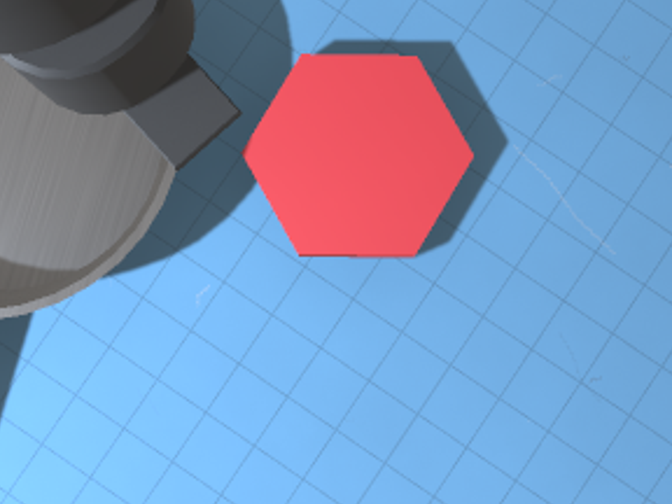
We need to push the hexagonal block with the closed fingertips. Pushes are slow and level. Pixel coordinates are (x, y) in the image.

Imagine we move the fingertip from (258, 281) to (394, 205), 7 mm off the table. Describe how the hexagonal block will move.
It slides, and turns counterclockwise by about 35° (seen from above).
